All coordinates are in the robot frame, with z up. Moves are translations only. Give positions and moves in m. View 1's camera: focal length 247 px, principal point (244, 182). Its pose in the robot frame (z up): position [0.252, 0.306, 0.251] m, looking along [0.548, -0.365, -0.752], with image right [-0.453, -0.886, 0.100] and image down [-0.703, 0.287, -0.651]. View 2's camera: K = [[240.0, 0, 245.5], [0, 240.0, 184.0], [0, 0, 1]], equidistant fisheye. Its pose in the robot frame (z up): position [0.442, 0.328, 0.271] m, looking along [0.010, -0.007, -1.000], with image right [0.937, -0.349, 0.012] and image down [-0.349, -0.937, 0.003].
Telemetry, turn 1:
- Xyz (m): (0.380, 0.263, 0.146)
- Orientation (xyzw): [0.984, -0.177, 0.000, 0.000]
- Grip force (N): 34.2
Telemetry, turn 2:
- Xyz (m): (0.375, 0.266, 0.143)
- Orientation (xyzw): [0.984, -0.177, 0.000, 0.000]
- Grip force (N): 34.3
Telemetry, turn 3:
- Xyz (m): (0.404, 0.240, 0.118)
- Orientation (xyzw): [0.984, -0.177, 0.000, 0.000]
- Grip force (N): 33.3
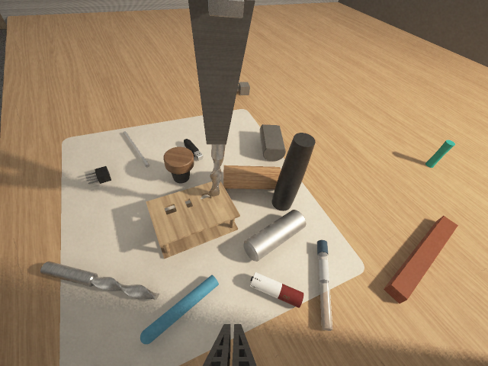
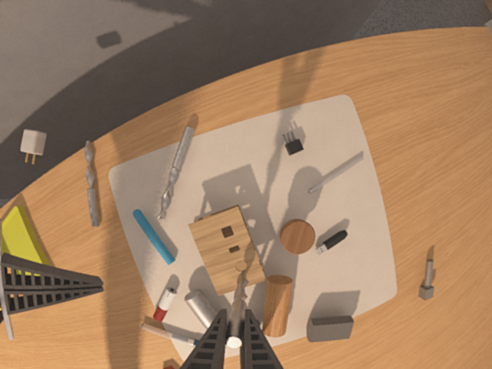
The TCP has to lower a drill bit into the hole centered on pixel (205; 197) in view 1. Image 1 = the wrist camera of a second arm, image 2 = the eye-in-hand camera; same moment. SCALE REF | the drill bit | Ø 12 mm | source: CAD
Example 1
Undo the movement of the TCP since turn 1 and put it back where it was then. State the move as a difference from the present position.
(-0.024, 0.023, 0.028)

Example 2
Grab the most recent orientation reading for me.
[0.984, -0.177, 0.000, 0.000]
